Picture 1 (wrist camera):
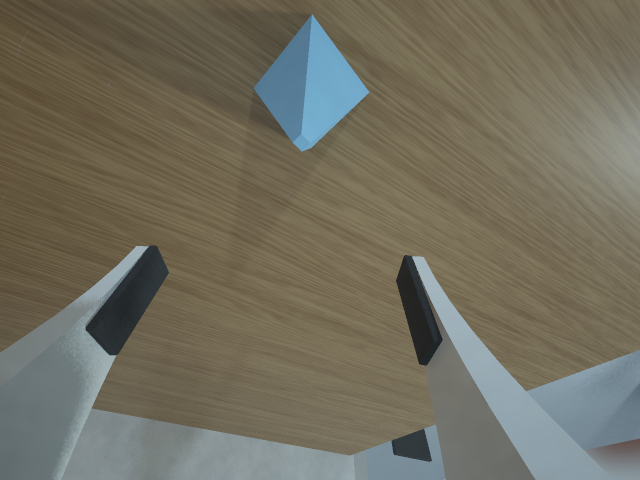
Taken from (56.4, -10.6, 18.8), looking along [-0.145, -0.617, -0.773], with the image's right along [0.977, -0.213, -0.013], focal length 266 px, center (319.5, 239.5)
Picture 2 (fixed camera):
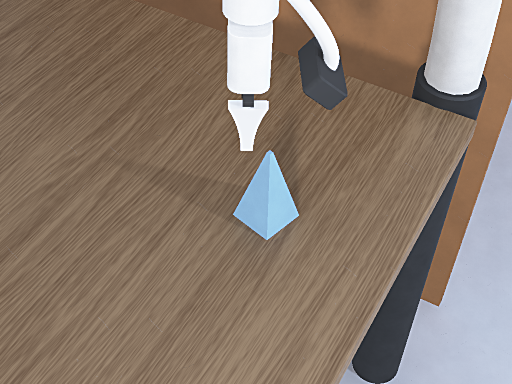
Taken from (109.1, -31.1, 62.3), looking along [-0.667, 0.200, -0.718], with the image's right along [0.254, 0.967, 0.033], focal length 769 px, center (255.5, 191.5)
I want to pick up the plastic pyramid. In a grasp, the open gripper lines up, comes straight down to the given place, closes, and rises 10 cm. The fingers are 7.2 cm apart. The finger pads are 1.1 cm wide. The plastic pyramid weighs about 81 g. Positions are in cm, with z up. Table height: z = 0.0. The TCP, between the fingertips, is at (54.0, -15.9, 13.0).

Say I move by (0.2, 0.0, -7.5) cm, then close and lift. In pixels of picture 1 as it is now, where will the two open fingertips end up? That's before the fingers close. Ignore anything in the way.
(235, 159) and (373, 165)

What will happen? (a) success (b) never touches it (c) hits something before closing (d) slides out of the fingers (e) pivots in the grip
b

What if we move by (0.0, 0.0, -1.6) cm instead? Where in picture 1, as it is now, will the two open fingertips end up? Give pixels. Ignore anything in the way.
(185, 226) and (389, 234)

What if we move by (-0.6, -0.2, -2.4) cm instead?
(181, 222) and (368, 229)

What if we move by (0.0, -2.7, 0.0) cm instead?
(206, 311) and (401, 318)

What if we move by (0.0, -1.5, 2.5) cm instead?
(153, 364) and (421, 372)

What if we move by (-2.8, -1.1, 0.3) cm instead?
(105, 300) and (319, 307)

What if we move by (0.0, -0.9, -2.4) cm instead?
(205, 232) and (386, 239)
